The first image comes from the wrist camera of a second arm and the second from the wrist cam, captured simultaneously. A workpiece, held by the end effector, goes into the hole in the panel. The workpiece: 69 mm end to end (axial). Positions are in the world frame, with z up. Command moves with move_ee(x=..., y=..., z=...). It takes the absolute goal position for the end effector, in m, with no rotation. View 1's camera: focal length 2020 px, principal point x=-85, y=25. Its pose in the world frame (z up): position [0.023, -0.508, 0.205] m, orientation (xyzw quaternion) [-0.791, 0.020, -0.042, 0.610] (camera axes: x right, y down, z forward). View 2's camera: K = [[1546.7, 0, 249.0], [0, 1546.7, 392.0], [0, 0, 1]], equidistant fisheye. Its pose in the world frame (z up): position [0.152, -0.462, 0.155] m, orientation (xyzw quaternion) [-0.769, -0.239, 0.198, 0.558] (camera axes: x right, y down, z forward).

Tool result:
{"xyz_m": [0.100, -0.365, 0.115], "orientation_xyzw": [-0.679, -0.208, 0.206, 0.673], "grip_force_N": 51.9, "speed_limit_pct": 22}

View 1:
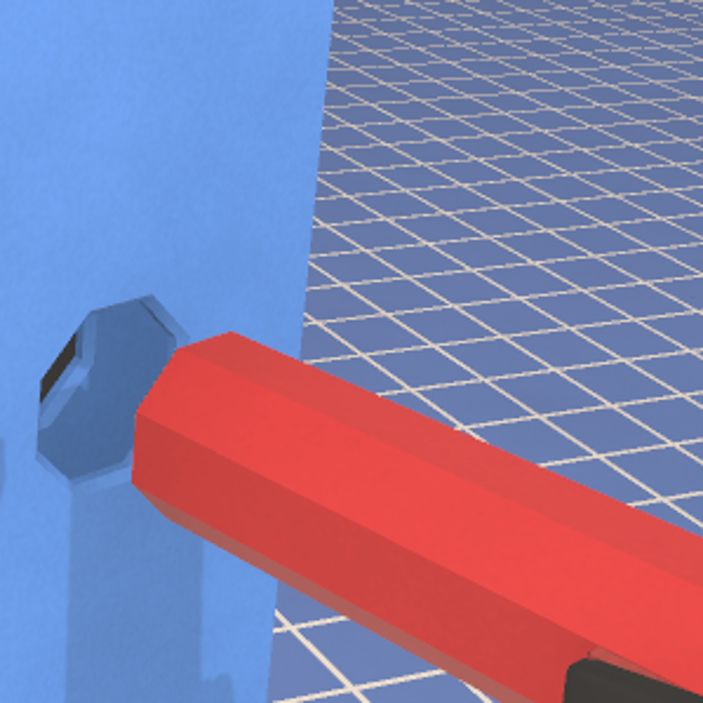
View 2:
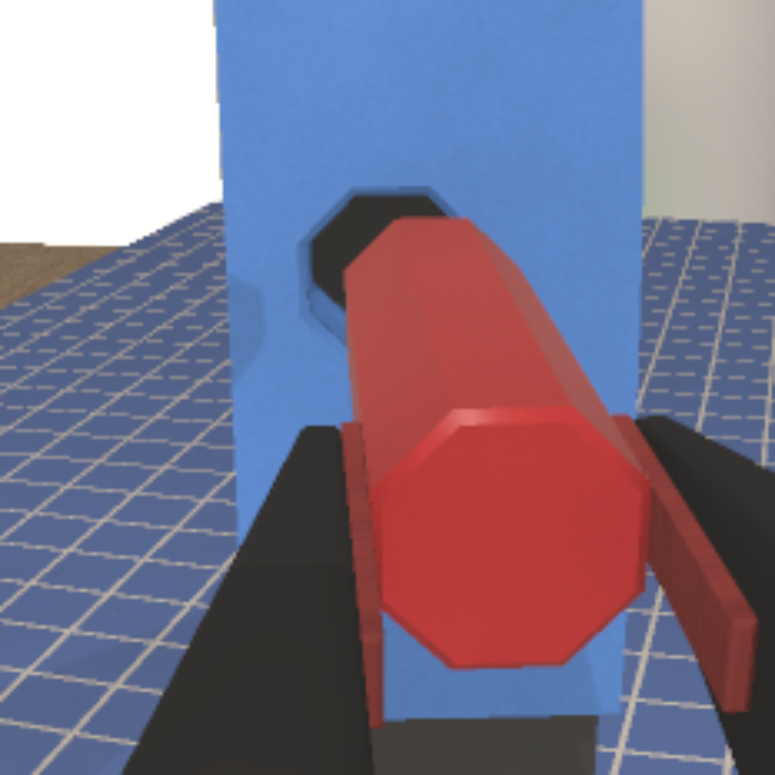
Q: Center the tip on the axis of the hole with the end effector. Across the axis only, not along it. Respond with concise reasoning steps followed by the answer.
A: Now at [0.100, -0.365, 0.115]
Move by [-0.003, -0.002, 0.001]
x: 0.100 - 0.003 = 0.097
y: -0.365 - 0.002 = -0.367
z: 0.115 + 0.001 = 0.116
Answer: move_ee(x=0.097, y=-0.367, z=0.116)
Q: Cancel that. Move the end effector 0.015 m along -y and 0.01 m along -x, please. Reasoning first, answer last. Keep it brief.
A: Now at [0.100, -0.365, 0.115]
Move by [-0.010, -0.015, 0.000]
x: 0.100 - 0.010 = 0.090
y: -0.365 - 0.015 = -0.380
z: 0.115 + 0.000 = 0.115
Answer: move_ee(x=0.090, y=-0.380, z=0.115)
